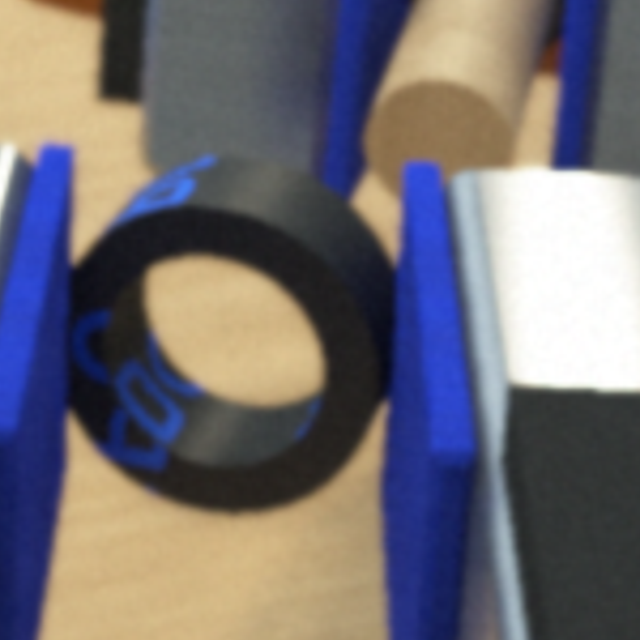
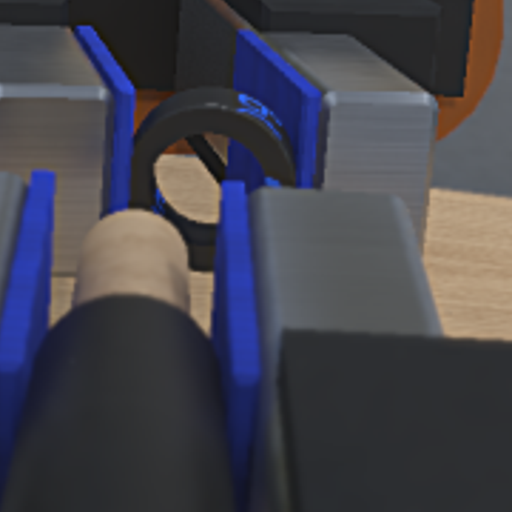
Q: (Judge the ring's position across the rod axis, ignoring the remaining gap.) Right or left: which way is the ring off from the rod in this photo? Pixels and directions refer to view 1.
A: It's off to the left.
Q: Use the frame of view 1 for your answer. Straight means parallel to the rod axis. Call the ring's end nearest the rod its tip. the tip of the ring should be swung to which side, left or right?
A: left
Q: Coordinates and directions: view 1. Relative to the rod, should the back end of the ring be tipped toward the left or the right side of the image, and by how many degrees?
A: Toward the right side, 5 degrees
